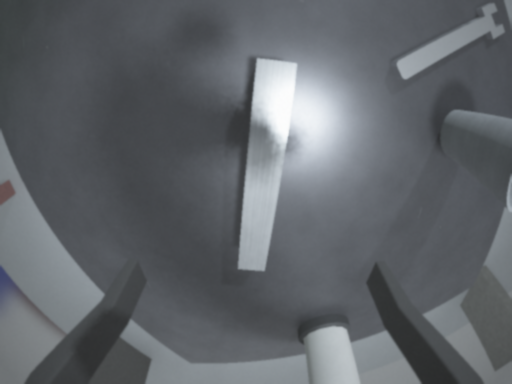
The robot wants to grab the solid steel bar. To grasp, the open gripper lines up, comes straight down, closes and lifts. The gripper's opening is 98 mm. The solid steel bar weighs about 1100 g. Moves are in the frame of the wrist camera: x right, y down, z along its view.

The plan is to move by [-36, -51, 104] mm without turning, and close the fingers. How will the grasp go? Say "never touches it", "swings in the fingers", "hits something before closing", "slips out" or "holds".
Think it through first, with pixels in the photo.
Open fingertips: [161, 173] and [271, 172]
Their height above the table: 6 mm
Way in: a finger hits the solid steel bar at [273, 194].
Answer: hits something before closing

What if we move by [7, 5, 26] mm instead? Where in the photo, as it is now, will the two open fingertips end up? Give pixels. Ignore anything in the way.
[177, 265] and [358, 264]

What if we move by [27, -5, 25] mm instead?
[213, 249] and [391, 244]

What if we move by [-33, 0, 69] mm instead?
[147, 237] and [279, 242]

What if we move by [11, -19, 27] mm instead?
[183, 222] and [367, 222]
